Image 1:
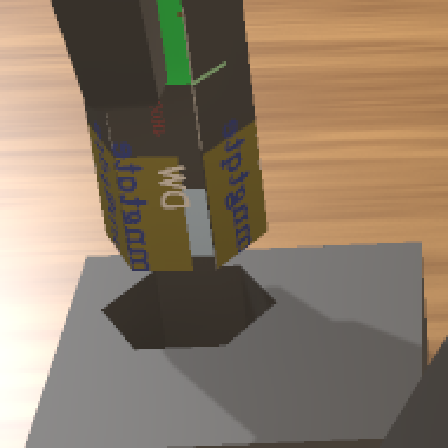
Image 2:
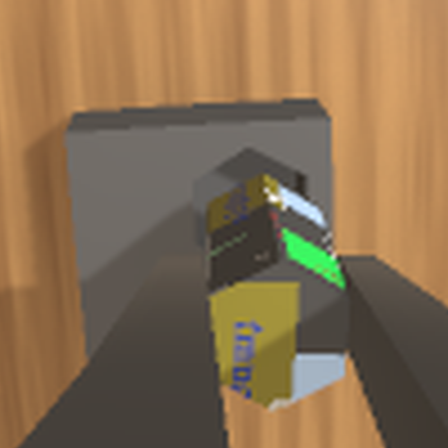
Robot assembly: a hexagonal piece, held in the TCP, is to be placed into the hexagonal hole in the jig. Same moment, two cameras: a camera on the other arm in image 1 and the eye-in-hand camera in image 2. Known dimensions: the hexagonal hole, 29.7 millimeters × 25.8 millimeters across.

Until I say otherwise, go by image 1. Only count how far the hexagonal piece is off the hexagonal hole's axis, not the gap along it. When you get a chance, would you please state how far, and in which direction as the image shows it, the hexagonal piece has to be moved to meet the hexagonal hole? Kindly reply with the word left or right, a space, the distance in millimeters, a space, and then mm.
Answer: left 1.2 mm

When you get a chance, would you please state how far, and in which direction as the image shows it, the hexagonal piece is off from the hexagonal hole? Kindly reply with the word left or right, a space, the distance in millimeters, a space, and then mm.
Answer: right 1.2 mm

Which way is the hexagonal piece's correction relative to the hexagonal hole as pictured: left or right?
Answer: Left

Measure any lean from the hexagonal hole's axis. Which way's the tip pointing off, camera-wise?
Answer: Away from the camera.

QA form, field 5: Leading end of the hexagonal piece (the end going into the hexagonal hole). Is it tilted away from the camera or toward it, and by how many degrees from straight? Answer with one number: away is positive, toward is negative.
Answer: 2°

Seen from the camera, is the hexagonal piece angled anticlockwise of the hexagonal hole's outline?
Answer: No
